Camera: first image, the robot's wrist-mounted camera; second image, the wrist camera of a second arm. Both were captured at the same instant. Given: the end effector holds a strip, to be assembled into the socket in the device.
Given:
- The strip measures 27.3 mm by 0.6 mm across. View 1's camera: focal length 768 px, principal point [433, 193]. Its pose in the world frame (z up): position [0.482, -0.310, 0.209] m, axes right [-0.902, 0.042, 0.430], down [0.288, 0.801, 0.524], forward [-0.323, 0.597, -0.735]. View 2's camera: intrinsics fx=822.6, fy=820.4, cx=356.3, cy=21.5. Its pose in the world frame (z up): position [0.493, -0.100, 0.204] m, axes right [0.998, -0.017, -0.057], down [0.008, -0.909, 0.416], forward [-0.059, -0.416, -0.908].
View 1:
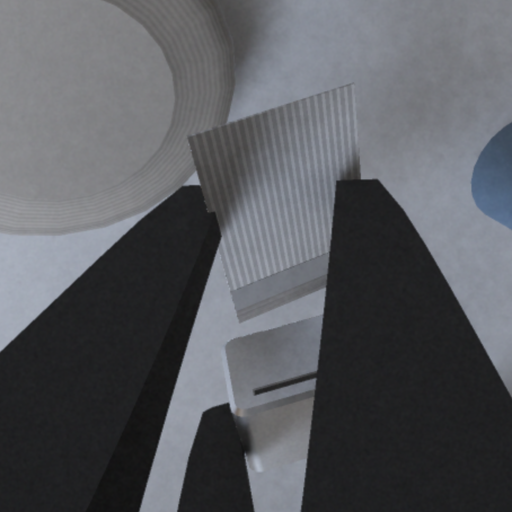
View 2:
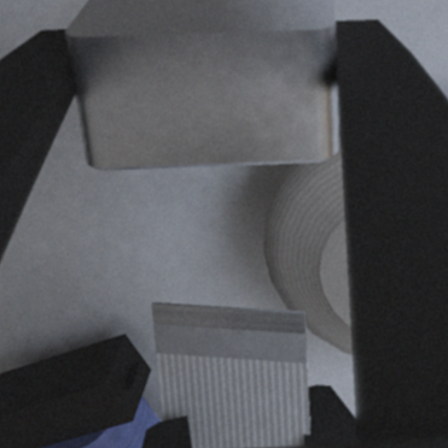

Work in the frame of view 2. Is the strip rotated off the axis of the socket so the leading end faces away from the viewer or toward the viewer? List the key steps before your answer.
Leading end at [227, 307]
20 mm back along its center line: [234, 405]
If it were straight, that would be at [235, 395]
The difference has a component of 9.4 px toward the viewer
At about 4.27 px/mm, that's 9.4 / 4.27 = 2.2 mm
Its tail end leans asin(2.2 / 20) = 6° that way, so its leading end points away from the viewer
Final answer: Away
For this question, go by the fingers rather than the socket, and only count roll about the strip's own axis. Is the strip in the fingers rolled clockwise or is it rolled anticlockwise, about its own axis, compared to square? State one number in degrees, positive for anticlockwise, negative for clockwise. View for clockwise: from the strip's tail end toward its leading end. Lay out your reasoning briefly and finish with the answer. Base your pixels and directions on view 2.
Across its leading end, its midline runs from [154, 303] to [301, 312]
Square in the fingers, that would run from [150, 323] to [301, 292]
So it's rolled about 26° anticlockwise
Final answer: 26
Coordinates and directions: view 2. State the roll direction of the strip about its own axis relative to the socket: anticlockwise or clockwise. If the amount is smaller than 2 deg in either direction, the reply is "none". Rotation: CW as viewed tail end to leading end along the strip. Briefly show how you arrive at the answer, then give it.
Across its leading end, its midline runs from [154, 303] to [301, 312]
Matched to the socket, that would run from [151, 311] to [303, 304]
So it's rolled about 10° anticlockwise
Final answer: Anticlockwise
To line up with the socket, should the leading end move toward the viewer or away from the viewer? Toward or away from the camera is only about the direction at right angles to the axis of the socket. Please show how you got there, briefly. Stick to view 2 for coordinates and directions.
View 2: leading end at [227, 307], socket at [218, 154]
View 1: leading end at [304, 294], socket at [316, 374]
Let g be the gap along the axis, d the offset away from view 2's camera, and s the offset to the right in view 2
s ≈ -0.8 mm
In view 2 it looks 26.4 mm out along the axis: 0.87 g - 0.5 d = 26.4
In view 1 it looks 15.7 mm out along the axis: 0.62 g + 0.79 d + 0.06 s = 15.7
Solving: g = 28.8 mm, d = -2.7 mm
Final answer: Away
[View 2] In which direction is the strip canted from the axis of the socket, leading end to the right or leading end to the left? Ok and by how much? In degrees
Right, 1 deg
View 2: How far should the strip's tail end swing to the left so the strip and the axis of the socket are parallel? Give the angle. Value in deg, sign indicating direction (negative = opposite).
-1
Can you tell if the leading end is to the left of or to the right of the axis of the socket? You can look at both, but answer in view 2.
Left
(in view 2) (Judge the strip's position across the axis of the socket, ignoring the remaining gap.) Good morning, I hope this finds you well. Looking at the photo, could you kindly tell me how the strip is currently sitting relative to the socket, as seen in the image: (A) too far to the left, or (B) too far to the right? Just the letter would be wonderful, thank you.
A
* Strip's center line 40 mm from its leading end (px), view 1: [280, 145]
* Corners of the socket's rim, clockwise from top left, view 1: [253, 389], [375, 355], [376, 359], [254, 394]
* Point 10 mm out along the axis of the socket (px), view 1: [311, 345]
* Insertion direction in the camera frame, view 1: [0.02, 0.77, 0.64]
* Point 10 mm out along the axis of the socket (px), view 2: [223, 206]
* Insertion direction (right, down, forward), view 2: [-0.01, -0.93, -0.36]
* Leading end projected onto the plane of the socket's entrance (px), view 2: [214, 163]
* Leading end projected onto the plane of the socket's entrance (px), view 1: [320, 383]
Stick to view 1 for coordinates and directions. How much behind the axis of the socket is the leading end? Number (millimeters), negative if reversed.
-2.7
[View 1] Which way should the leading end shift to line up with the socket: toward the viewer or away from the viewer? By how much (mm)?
Away, 2.7 mm
